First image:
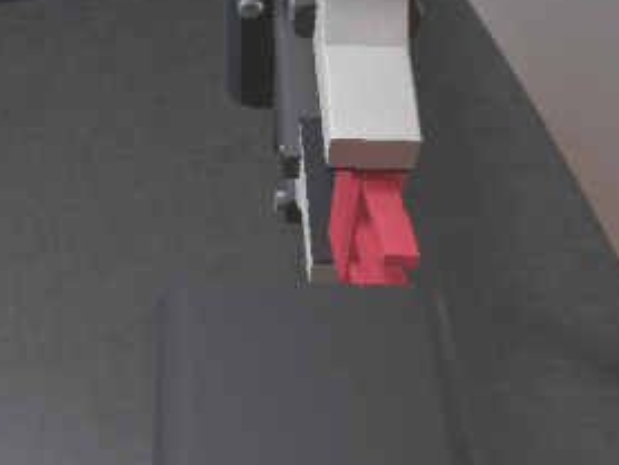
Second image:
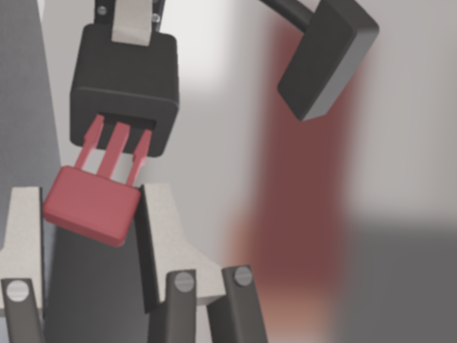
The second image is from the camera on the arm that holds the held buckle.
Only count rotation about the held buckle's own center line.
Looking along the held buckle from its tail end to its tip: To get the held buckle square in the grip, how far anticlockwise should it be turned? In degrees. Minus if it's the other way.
-4

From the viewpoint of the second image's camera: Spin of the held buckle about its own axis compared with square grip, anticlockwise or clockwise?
Anticlockwise

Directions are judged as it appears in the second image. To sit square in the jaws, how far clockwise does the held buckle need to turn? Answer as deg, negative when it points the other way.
4
